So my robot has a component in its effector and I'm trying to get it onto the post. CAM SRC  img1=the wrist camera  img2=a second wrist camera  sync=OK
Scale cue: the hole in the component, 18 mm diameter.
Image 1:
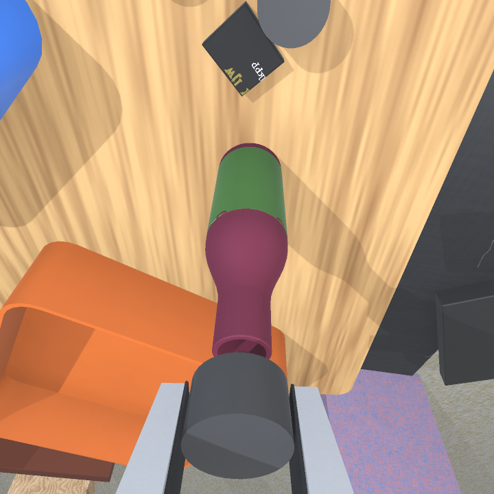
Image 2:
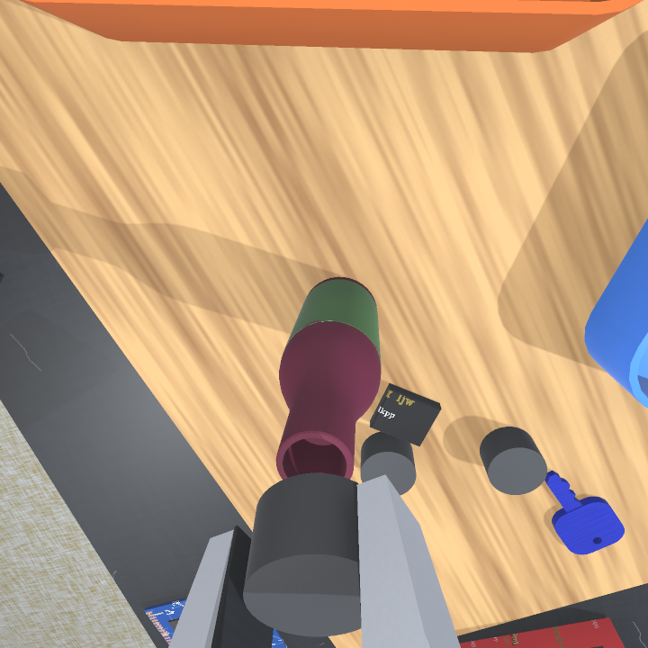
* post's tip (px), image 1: [241, 353]
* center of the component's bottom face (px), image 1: [239, 385]
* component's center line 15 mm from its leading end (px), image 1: [237, 447]
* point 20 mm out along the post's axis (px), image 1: [238, 431]
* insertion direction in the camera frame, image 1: [0.03, -0.66, 0.75]
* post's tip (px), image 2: [314, 465]
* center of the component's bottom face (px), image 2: [317, 515]
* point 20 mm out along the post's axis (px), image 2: [301, 541]
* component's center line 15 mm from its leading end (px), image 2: [316, 596]
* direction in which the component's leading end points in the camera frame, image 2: [0.01, -0.51, 0.86]
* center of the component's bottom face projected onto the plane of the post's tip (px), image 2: [322, 477]
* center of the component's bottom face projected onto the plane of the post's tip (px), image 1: [241, 346]

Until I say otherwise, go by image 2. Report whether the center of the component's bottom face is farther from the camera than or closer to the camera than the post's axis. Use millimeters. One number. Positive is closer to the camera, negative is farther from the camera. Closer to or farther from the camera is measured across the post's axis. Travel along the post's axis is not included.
-2.6

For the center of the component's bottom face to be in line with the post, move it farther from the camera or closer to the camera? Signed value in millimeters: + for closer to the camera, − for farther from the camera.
2.6

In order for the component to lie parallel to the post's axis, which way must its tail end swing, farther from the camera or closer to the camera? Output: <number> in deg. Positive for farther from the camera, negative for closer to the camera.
-9.4

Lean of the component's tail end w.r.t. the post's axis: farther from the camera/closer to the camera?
farther

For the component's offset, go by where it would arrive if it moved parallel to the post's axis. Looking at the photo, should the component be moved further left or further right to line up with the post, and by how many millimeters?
Further left, 2.1 mm

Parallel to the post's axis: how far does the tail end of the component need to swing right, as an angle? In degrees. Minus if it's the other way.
-5.6

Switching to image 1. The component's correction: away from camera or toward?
Away from the camera.

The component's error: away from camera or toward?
Toward the camera.
